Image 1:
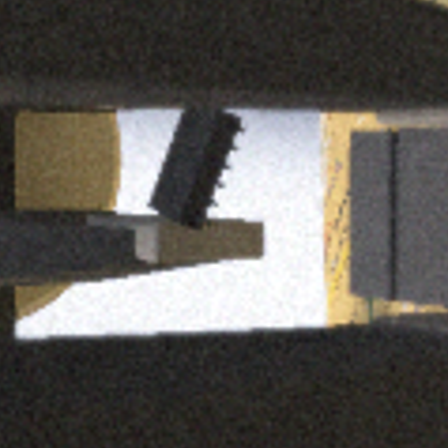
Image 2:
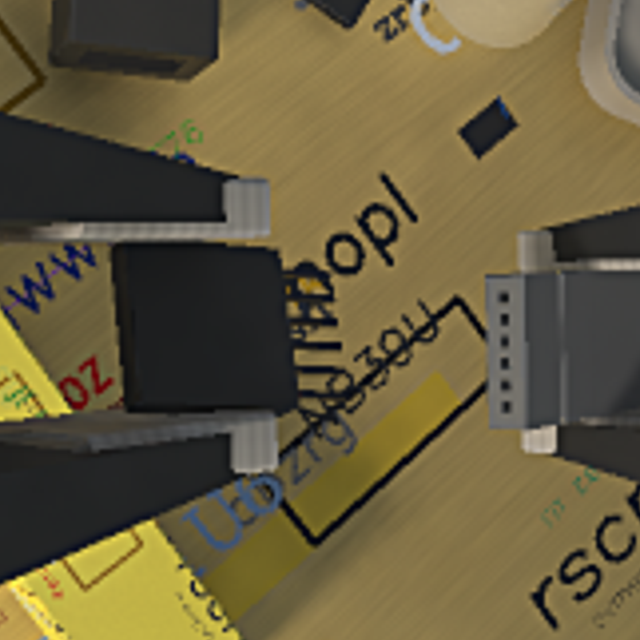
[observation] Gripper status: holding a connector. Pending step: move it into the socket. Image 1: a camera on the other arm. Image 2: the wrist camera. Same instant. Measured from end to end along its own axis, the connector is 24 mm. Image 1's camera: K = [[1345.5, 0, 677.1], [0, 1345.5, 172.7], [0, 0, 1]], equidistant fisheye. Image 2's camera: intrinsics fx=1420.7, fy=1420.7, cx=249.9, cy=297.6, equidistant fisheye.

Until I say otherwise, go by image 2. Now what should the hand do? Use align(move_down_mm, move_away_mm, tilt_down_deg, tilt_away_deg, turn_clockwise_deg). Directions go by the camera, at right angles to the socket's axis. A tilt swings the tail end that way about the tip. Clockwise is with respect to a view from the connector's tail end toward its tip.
align(3.6, 0.6, 7, -13, 18)
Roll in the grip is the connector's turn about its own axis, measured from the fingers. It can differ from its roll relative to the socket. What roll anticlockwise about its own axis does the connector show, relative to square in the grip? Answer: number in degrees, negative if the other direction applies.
19
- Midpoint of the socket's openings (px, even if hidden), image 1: (366, 212)
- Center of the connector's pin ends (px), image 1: (225, 176)
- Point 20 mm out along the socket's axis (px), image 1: (268, 206)
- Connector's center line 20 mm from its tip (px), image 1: (183, 160)
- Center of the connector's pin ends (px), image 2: (338, 335)
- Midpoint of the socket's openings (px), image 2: (504, 352)
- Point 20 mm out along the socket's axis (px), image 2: (397, 364)
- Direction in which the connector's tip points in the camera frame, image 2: [0.85, 0.06, 0.52]
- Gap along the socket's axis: 29.7 mm
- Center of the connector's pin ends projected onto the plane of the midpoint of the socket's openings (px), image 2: (505, 321)
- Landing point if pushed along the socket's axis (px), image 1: (364, 179)
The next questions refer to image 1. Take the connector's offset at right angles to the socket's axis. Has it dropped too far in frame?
No
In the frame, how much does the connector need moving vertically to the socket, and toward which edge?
3.6 mm, toward the bottom edge
